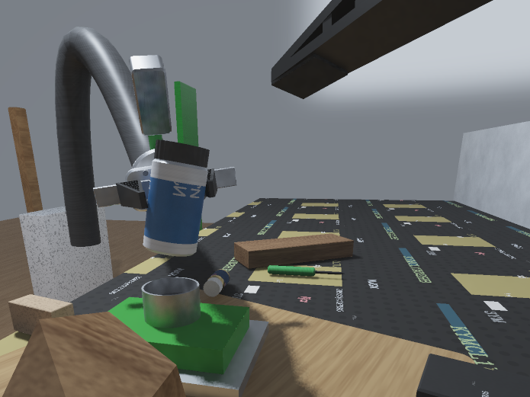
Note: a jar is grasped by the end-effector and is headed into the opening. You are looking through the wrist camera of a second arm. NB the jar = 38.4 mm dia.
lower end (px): x=169, y=250
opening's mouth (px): x=170, y=285
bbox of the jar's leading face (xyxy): [145, 244, 193, 256]
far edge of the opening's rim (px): x=170, y=277
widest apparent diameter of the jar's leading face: 48 px
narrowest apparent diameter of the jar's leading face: 10 px
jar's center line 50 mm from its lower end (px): x=178, y=181
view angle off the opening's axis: 71.4 deg
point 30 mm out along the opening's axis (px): x=167, y=248
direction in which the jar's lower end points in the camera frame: [-0.17, 0.95, 0.24]
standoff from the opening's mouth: 0.030 m
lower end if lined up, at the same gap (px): x=167, y=247
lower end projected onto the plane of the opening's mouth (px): x=172, y=289
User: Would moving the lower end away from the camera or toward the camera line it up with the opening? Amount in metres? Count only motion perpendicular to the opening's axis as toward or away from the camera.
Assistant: Hard to tell from this view: somewhere between 0.003 m away and 0.014 m away. I'd look again from closer, or from another side.
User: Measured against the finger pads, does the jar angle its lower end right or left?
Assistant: left
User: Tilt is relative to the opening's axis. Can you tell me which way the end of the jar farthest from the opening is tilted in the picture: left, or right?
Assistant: Right
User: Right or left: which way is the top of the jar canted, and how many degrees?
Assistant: Right, 11.0 degrees
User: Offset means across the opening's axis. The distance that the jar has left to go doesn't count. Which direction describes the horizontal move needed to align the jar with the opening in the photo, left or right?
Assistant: Left
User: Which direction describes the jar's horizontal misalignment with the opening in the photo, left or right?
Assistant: Right
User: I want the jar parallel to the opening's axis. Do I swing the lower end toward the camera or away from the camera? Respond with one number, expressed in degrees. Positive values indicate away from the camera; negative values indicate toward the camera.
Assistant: 0.8
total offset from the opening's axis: 0.009 m
